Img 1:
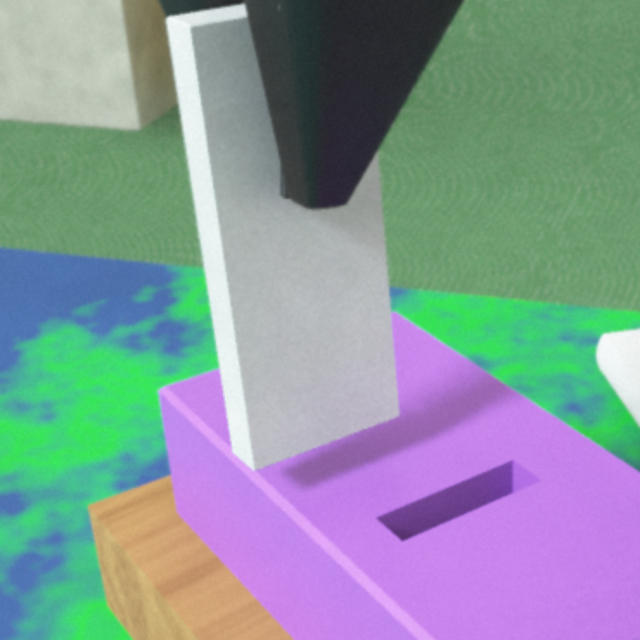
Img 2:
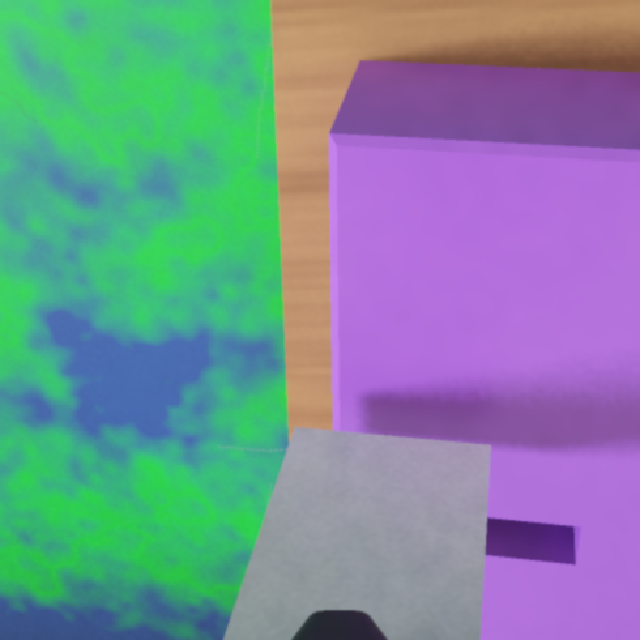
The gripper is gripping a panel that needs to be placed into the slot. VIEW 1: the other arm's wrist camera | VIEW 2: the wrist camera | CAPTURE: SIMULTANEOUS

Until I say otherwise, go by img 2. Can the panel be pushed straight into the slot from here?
No. Swing the panel's back end 3.0° away from the viewer, pivoting on its tip. Shift the panel 13 mm to the right and 17 mm away from the viewer. Then guide it straight in.
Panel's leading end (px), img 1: (318, 434)
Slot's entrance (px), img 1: (460, 498)
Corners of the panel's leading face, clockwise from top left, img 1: (233, 453), (376, 401), (399, 417), (254, 472)
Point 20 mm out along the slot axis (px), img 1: (457, 374)
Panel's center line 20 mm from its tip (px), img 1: (303, 306)
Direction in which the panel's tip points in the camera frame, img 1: [0.03, 0.89, 0.46]
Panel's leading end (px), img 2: (391, 456)
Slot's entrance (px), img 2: (486, 536)
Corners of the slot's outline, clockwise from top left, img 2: (397, 508), (581, 526), (575, 564), (396, 545)
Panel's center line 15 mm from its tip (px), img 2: (375, 540)
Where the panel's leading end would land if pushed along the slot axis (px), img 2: (397, 423)
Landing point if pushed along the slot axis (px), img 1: (321, 472)
